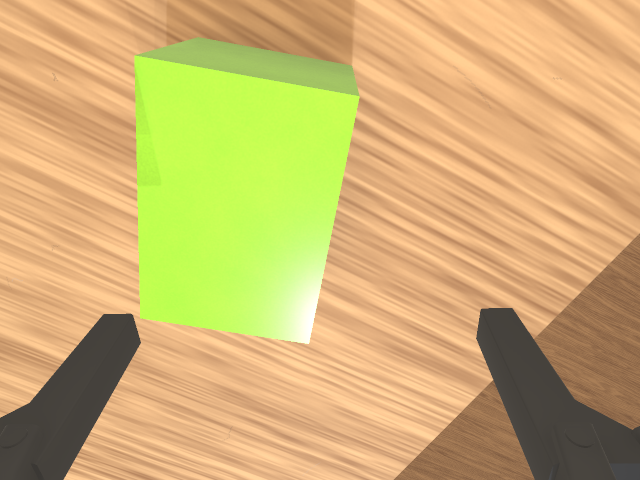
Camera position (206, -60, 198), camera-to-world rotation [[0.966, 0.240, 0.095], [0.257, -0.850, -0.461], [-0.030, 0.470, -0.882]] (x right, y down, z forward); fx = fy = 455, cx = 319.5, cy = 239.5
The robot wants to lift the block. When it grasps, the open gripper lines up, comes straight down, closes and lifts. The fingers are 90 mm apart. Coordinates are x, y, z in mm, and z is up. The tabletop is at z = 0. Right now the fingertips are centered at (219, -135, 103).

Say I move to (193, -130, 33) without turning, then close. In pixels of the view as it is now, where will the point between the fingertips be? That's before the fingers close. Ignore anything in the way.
(253, 186)

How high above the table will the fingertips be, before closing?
33 mm

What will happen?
It's held firmly, and lifts cleanly.
